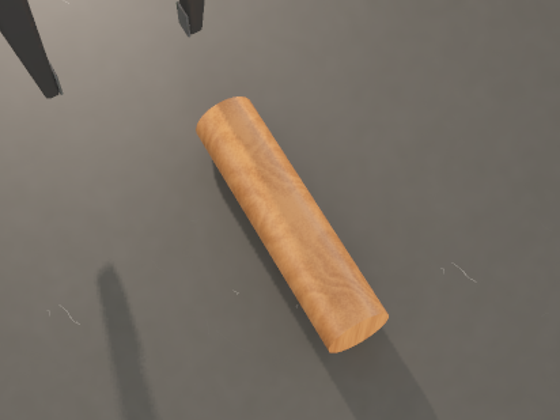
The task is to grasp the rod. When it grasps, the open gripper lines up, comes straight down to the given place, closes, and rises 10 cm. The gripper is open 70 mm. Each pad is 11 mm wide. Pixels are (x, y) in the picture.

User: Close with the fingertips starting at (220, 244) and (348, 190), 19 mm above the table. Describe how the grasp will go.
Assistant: It's held firmly, and lifts cleanly.
